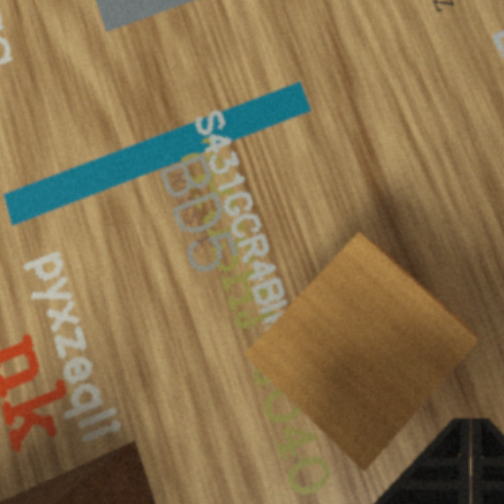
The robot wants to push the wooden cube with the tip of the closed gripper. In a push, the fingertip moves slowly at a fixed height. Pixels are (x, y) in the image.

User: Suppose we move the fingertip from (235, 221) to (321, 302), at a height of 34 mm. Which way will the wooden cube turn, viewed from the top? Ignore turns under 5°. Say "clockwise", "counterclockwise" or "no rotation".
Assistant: no rotation
